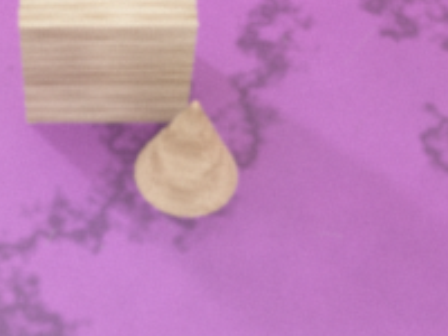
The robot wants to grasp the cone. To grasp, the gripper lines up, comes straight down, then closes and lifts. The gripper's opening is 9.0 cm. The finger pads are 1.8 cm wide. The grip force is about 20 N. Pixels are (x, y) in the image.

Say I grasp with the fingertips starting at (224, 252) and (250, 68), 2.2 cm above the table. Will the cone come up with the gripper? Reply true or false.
false
